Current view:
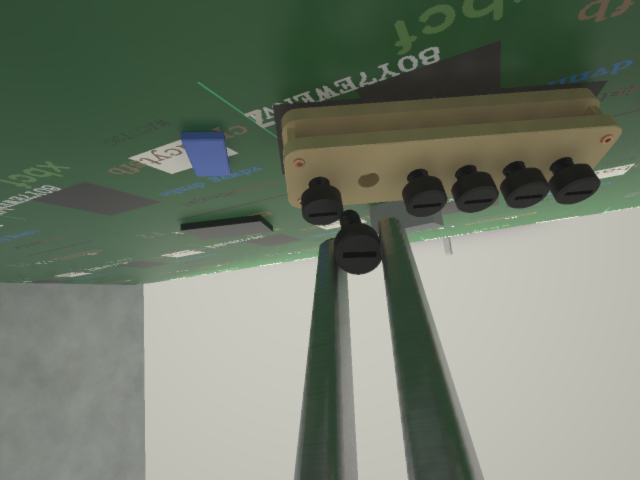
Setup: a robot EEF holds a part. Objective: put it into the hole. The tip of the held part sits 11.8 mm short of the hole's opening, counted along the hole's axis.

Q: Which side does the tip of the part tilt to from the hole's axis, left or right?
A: left
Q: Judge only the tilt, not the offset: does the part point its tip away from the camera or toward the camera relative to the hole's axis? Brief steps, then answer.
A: If it were straight, the part would be seen about 54° from end-on
It's seen about 22° from end-on
Its rear end leans 54 - 22 = 32° toward the camera, so its tip points away from the camera
Final answer: away
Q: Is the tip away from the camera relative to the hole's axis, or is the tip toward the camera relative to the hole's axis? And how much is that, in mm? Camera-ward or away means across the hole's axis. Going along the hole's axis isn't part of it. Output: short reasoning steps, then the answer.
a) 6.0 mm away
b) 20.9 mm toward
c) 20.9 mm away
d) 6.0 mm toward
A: Tip at (349, 218), hole at (368, 180)
Gap along the axis ≈ 11.8 mm
Pushed straight in, it lands at (345, 195)
Its miss has a component of 10.0 px away from the camera
Scale that way ≈ 1.67 px/mm
Offset = 10.0 / 1.67 = 6.0 mm
Final answer: a
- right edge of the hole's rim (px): (379, 177)
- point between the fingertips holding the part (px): (360, 235)
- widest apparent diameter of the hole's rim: 22 px
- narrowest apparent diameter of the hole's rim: 14 px
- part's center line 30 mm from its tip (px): (359, 253)
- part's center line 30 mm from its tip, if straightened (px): (361, 288)
